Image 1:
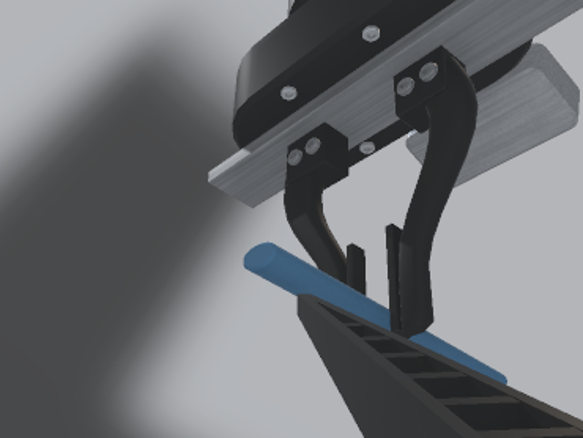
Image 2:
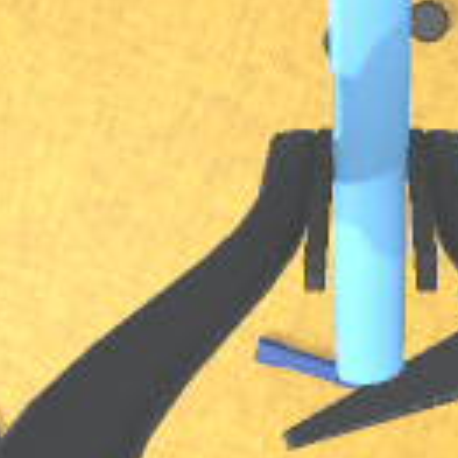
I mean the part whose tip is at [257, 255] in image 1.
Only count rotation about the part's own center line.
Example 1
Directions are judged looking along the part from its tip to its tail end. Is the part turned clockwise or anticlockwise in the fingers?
clockwise
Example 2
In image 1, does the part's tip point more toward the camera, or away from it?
toward
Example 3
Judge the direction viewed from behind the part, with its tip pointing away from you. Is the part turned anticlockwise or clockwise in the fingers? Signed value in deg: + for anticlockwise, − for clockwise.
13
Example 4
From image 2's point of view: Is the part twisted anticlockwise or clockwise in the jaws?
anticlockwise
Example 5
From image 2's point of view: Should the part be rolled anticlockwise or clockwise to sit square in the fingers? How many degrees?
13 degrees clockwise
